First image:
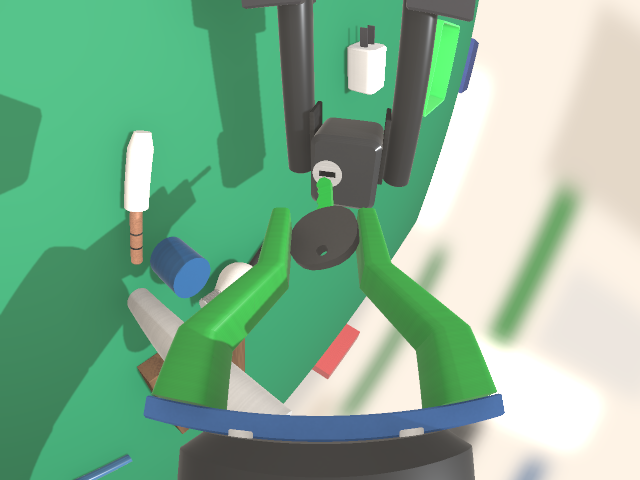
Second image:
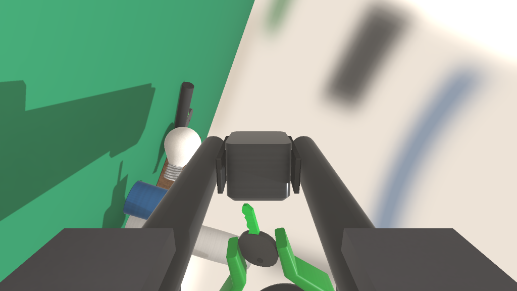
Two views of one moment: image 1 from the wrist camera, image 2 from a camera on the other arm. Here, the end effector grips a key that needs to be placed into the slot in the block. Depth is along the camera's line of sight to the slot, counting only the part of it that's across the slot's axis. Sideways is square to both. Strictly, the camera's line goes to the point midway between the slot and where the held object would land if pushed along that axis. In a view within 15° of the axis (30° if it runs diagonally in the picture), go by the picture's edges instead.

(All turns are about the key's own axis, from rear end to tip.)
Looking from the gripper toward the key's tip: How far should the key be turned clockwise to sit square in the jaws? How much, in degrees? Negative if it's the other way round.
22
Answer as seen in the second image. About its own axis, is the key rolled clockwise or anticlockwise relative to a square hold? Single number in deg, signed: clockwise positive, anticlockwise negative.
22
